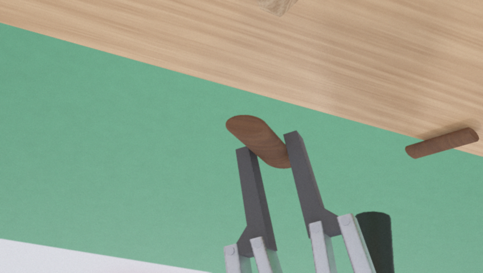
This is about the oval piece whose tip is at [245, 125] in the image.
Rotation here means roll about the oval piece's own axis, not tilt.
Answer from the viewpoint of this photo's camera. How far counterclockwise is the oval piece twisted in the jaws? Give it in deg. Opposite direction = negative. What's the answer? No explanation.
-26.3
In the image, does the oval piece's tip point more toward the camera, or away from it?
toward
